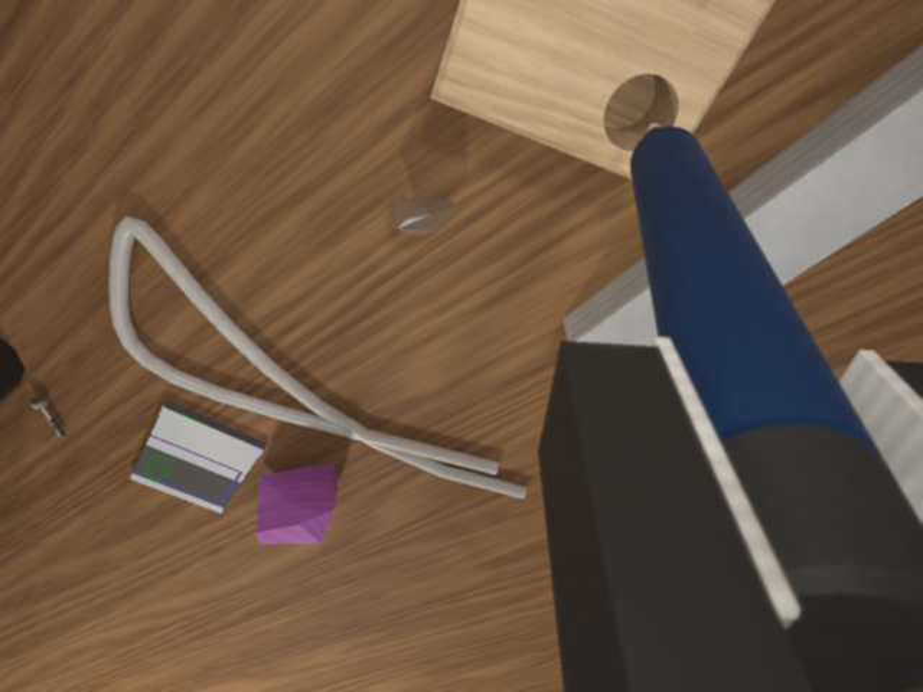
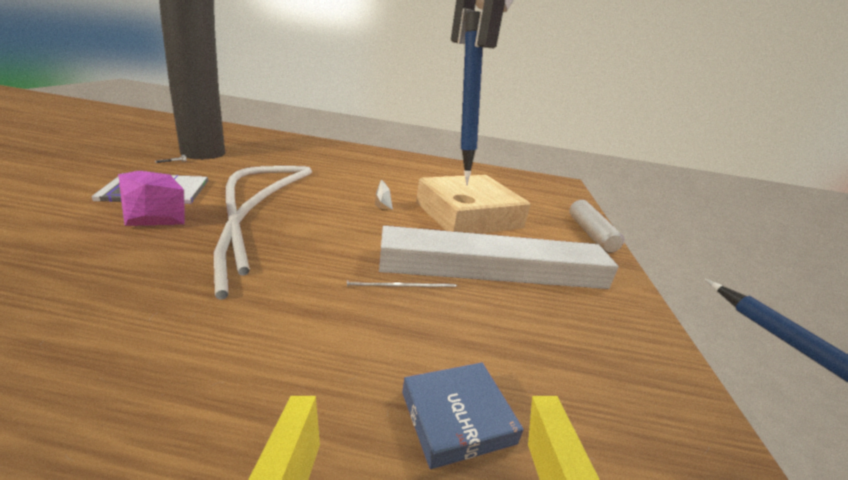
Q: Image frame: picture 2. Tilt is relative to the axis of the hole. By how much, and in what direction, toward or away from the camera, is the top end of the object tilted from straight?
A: 6° away from the camera
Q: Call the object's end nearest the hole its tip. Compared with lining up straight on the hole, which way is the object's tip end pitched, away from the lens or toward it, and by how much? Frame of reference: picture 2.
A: Toward the lens, 6°
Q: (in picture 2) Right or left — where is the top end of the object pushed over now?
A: It is pushed over to the left.
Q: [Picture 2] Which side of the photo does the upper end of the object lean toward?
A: The left.
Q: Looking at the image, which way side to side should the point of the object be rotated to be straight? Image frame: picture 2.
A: Left
